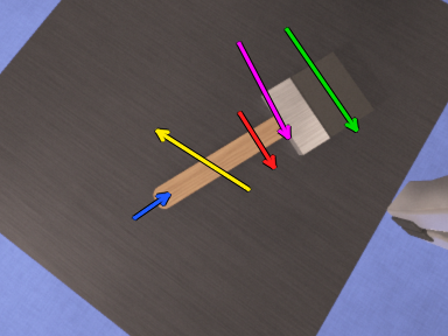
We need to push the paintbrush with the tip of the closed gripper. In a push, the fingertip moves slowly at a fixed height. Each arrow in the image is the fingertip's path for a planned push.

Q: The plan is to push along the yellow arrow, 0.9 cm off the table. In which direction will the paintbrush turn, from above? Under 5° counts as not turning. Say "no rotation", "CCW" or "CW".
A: CW
